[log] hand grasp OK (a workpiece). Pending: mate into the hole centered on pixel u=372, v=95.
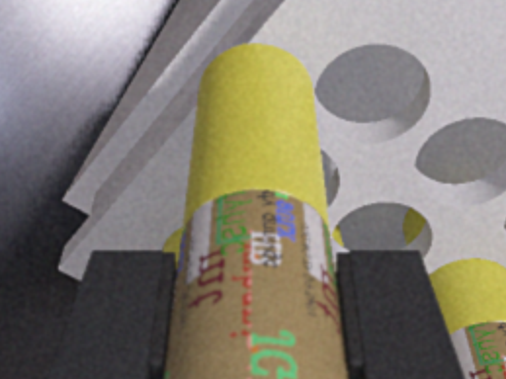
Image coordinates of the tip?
(255, 93)
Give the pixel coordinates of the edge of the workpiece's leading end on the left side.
(199, 100)
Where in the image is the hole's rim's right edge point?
(431, 88)
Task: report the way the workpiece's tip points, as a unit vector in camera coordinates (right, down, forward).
[0.00, -0.57, 0.82]
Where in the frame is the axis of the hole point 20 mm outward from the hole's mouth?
(389, 171)
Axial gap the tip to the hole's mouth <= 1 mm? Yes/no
Yes
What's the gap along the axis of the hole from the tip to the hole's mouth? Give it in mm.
0 mm
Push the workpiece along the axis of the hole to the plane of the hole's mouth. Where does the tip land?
(255, 92)
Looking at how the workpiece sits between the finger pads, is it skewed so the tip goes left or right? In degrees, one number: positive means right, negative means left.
0
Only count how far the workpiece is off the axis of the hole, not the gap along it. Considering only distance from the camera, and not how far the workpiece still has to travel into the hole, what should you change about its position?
Move it farther from the camera
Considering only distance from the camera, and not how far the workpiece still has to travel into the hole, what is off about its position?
It is too close to the camera
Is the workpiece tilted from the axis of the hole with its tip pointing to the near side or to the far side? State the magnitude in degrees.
0°
